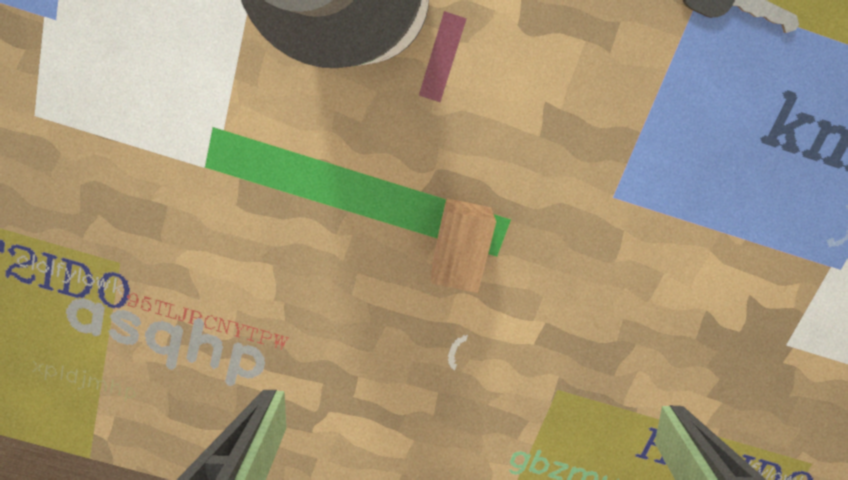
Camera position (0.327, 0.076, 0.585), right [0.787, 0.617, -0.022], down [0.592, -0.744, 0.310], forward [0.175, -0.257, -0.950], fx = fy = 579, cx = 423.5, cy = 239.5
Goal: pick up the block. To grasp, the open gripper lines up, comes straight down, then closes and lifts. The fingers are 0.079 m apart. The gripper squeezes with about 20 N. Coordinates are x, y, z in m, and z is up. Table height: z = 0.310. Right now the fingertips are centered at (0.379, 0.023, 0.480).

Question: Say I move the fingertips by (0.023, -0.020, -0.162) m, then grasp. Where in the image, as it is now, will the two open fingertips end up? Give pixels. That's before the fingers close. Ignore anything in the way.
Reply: (383, 269) and (542, 275)

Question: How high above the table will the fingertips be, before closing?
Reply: 0.008 m

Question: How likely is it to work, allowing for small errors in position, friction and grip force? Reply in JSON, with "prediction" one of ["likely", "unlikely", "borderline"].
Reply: {"prediction": "likely"}

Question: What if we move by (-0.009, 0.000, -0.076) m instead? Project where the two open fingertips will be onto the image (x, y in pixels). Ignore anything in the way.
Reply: (321, 261) and (556, 270)

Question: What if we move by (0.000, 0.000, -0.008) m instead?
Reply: (294, 387) and (643, 401)

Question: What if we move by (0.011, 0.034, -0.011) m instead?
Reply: (425, 300) and (786, 313)

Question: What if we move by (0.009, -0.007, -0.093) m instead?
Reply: (357, 286) and (570, 294)
